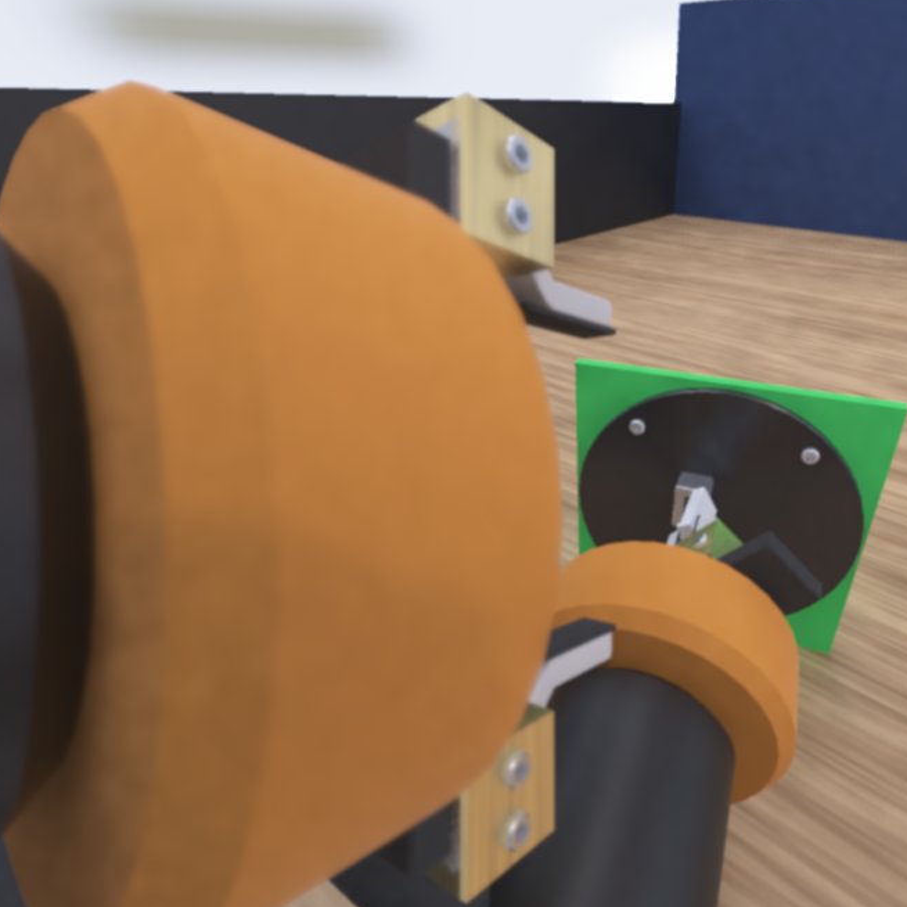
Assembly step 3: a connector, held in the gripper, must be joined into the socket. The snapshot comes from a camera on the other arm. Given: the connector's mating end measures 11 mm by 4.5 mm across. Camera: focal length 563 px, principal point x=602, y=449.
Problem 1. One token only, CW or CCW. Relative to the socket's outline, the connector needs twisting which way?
CW
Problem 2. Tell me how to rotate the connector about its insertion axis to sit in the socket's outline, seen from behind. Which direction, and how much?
Clockwise, 31 degrees
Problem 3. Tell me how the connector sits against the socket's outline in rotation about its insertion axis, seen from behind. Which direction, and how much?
Counterclockwise, 31 degrees
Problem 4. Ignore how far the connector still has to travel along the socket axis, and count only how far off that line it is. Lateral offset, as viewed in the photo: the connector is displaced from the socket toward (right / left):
Right
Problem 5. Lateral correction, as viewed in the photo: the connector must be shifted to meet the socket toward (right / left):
Left
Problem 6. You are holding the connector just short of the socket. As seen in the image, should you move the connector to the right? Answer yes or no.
No
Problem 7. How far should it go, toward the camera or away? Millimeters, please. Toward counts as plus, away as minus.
-6.9 mm
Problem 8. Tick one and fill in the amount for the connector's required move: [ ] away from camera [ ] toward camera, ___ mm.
Away from camera, 6.9 mm
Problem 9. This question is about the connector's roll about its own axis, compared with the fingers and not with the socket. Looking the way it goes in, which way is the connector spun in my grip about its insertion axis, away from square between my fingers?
Clockwise
